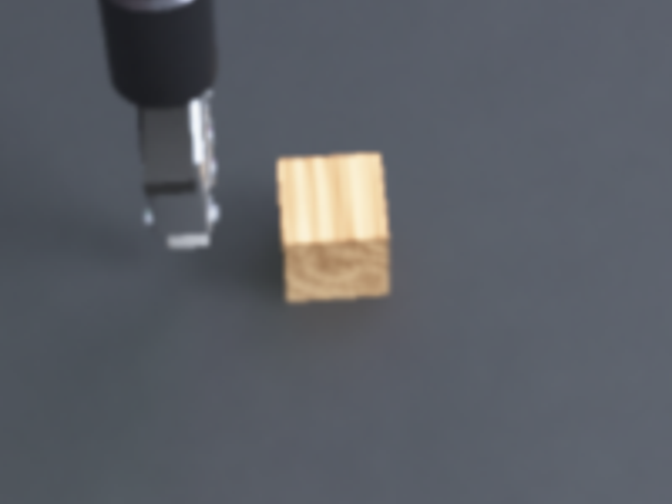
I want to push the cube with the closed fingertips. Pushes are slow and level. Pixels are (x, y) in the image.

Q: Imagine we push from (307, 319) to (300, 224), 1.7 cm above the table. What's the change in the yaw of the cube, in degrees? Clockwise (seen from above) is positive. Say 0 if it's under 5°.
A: 28
